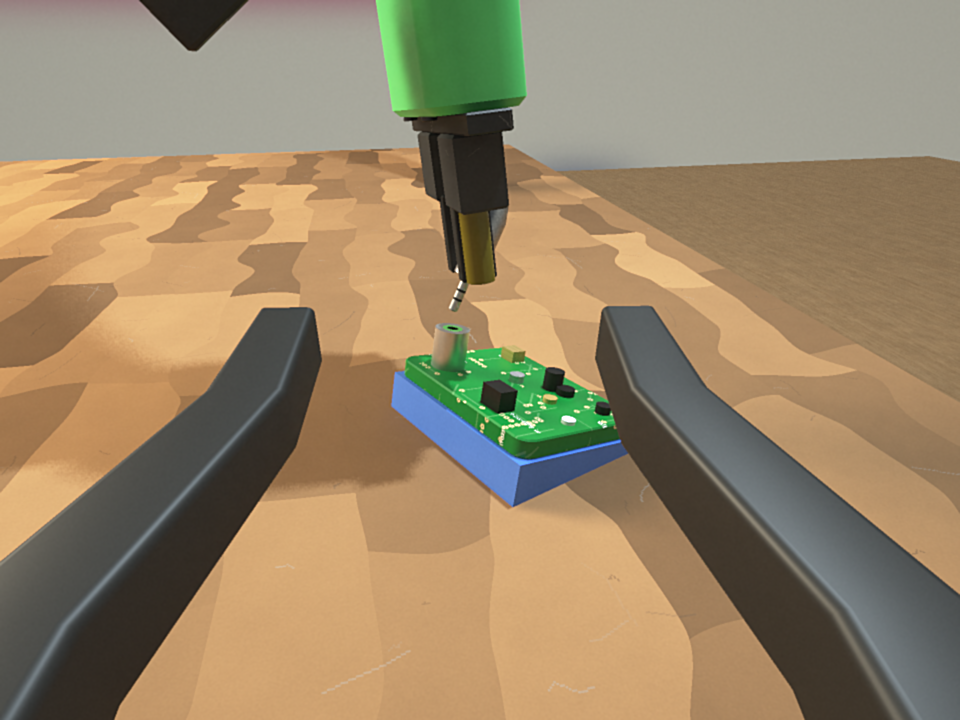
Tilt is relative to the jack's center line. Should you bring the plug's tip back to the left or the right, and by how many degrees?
The right, 16°

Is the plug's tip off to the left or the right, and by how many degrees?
The left, 16°

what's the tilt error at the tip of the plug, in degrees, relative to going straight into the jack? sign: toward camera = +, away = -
+6°

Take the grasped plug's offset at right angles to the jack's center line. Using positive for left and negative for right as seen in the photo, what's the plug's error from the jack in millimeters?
+1 mm
